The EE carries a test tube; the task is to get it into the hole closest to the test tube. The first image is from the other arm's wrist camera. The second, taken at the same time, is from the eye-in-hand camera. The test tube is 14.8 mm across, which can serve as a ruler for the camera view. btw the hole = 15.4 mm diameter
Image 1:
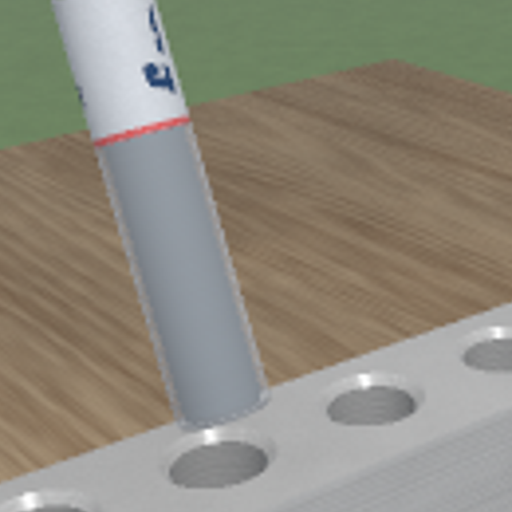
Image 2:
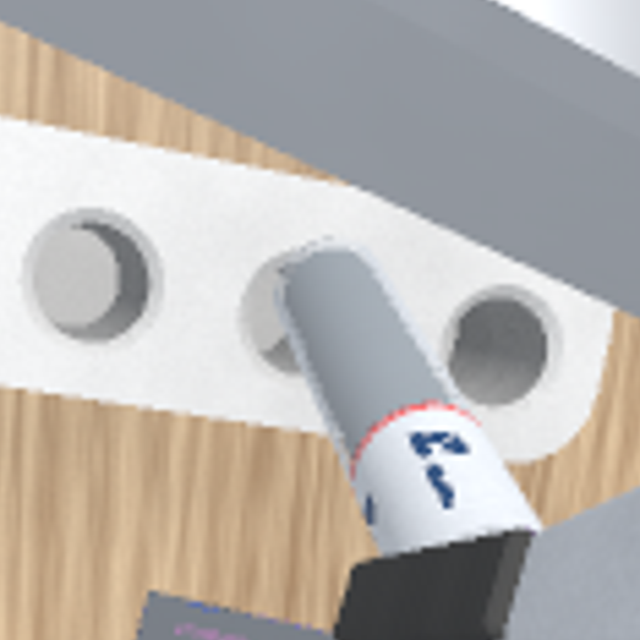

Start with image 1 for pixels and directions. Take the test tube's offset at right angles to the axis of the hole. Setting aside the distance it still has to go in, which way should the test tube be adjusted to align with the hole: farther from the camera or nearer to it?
Farther
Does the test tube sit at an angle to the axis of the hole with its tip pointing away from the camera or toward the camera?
toward
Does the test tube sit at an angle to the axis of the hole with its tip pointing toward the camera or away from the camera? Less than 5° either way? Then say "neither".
toward
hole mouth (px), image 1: (218, 456)
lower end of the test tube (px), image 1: (225, 415)
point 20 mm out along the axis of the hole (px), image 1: (207, 344)
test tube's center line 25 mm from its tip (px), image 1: (181, 263)
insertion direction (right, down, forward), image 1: [0.01, 0.95, 0.30]
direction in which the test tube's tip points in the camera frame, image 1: [0.27, 0.96, 0.04]
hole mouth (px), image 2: (305, 319)
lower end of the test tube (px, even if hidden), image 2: (328, 289)
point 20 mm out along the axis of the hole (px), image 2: (343, 328)
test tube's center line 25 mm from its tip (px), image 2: (373, 377)
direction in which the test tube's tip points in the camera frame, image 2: [-0.18, -0.62, 0.76]
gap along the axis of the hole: 9.2 mm
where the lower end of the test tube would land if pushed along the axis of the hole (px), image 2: (311, 287)
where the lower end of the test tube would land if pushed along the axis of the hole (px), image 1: (230, 467)
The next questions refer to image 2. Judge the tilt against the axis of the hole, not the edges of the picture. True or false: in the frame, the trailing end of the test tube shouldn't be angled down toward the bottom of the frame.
True
